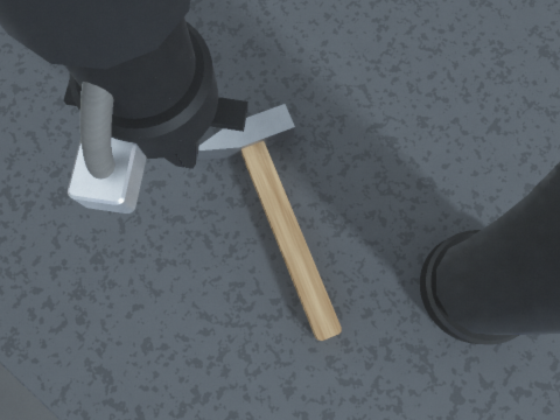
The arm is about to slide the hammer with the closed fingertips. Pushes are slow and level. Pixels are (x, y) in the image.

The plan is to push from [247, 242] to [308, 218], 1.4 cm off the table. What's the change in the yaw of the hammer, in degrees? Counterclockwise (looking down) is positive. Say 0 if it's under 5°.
25

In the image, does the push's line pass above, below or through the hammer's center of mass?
Below it

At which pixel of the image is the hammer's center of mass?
[255, 145]

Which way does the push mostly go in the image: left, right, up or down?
right
